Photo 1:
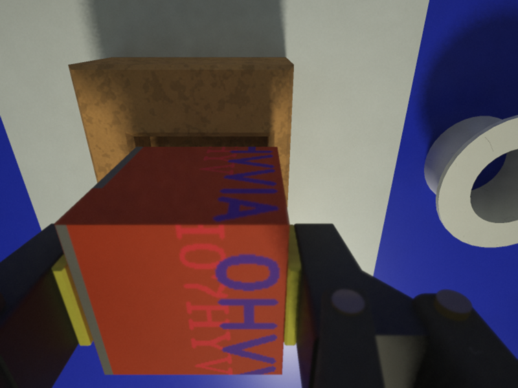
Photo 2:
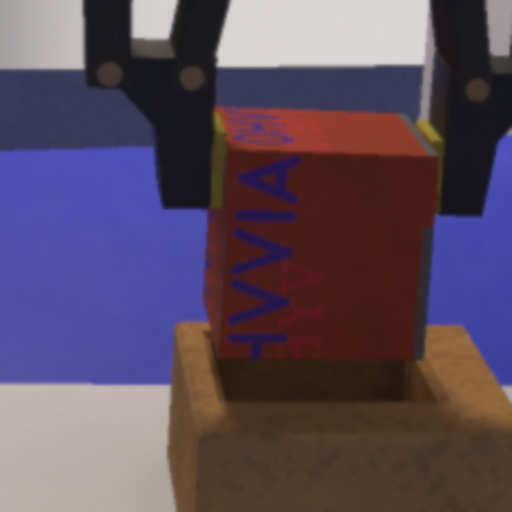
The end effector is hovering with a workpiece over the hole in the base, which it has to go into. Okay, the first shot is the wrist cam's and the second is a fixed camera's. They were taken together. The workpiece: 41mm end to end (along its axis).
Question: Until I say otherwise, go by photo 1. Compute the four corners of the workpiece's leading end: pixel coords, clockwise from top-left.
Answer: (136, 146), (277, 146), (274, 259), (156, 259)
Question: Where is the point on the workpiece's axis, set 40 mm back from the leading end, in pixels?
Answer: (185, 305)
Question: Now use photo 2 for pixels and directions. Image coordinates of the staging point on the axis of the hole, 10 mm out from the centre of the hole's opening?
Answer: (325, 318)
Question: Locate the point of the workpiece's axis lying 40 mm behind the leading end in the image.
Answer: (323, 136)
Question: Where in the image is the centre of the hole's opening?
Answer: (322, 365)
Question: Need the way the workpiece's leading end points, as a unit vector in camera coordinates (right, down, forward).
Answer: [-0.10, 0.98, 0.19]
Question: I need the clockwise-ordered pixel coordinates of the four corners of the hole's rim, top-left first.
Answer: (210, 333), (407, 335), (441, 398), (227, 398)
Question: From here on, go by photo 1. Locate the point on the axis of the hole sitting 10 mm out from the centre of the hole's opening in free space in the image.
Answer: (200, 213)
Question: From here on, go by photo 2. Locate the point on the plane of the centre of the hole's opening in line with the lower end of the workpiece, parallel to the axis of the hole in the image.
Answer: (307, 366)
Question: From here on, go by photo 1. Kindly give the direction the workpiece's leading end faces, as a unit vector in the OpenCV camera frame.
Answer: [0.00, -0.45, 0.89]
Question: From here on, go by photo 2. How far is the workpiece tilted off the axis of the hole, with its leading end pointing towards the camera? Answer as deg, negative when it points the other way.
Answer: 0
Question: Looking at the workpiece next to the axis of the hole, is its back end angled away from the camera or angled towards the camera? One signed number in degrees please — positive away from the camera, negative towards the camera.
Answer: 0
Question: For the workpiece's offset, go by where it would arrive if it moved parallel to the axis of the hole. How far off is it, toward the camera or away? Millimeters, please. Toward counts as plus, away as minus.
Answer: +1.2 mm
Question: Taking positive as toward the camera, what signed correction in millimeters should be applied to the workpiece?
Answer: -1.2 mm
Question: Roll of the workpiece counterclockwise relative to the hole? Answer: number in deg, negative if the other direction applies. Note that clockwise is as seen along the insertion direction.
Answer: 0
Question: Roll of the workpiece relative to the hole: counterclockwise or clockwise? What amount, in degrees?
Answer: 0°
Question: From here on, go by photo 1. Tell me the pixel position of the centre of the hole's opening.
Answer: (205, 198)
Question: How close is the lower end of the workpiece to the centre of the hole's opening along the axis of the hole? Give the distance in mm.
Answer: 7.8 mm
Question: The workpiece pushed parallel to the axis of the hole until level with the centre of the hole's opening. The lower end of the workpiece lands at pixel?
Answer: (214, 196)
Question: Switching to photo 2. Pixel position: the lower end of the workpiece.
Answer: (309, 329)
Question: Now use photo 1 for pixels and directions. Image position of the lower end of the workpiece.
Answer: (211, 208)
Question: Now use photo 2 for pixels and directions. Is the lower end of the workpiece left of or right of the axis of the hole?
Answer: Left
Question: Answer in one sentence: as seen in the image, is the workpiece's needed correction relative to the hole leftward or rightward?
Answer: Its needed correction is rightward.
